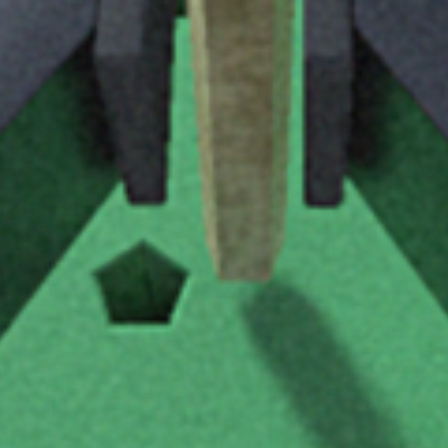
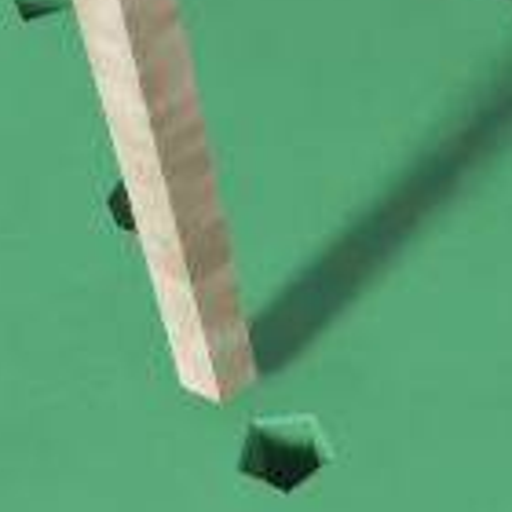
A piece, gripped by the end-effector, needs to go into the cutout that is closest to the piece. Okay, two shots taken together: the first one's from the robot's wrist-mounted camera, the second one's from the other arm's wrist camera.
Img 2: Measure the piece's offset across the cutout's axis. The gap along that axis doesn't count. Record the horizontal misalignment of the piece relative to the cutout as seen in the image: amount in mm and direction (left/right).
4 mm left

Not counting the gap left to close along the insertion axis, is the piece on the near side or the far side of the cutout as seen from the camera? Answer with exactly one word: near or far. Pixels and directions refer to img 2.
far

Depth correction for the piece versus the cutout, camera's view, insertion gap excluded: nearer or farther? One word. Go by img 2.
nearer

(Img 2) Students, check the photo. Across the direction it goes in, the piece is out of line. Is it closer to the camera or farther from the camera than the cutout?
Farther
